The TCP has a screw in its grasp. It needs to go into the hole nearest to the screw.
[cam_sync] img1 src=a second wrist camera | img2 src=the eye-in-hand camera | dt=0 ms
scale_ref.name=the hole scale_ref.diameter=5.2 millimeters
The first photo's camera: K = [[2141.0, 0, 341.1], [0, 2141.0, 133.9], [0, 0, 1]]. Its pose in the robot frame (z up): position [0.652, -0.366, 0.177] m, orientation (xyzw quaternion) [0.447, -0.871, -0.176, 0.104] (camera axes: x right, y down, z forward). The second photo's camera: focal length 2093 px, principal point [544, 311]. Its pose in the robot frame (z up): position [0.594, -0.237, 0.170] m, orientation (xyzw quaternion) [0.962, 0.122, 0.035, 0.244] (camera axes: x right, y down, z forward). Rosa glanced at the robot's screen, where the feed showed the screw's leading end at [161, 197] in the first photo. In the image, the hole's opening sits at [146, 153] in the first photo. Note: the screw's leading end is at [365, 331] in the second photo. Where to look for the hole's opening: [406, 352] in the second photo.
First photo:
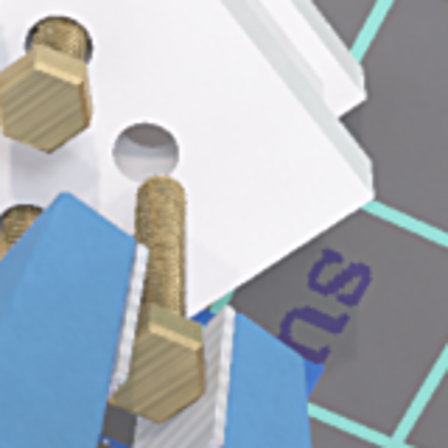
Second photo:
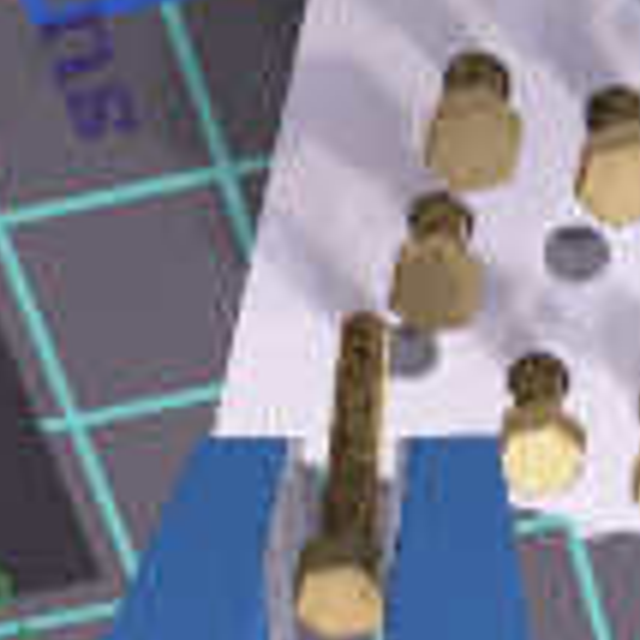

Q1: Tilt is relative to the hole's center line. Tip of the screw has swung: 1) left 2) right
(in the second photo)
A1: 1
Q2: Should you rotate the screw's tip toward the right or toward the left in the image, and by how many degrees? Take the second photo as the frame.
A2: Toward the right, 2°
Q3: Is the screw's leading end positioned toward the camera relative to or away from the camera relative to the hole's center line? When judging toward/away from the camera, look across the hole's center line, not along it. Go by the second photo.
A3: toward
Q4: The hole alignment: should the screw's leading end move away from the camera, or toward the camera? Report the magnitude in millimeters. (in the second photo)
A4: away, 1.6 mm
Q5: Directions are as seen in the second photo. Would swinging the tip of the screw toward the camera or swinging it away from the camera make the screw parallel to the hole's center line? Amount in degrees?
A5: away, 5 degrees
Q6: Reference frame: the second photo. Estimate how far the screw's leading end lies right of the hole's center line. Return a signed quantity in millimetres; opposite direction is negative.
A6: -3.4
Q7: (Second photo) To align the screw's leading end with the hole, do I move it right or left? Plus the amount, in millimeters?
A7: right, 3.4 mm
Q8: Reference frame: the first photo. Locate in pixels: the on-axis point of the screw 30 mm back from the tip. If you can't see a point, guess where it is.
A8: [155, 364]
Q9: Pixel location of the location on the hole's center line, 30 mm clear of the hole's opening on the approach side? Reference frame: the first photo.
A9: [117, 345]
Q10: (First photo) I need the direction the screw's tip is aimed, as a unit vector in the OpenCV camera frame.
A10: [-0.07, -0.33, 0.94]
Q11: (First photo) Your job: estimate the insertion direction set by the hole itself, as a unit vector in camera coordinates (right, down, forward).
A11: [-0.02, -0.40, 0.92]
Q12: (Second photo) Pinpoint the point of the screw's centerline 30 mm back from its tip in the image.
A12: [343, 585]
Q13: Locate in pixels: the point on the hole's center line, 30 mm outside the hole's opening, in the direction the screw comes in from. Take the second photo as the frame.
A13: [383, 576]
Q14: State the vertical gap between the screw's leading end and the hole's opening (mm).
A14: 0.3 mm
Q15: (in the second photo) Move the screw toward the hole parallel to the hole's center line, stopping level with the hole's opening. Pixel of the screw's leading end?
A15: [365, 329]
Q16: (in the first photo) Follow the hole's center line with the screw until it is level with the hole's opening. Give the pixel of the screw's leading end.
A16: [161, 195]
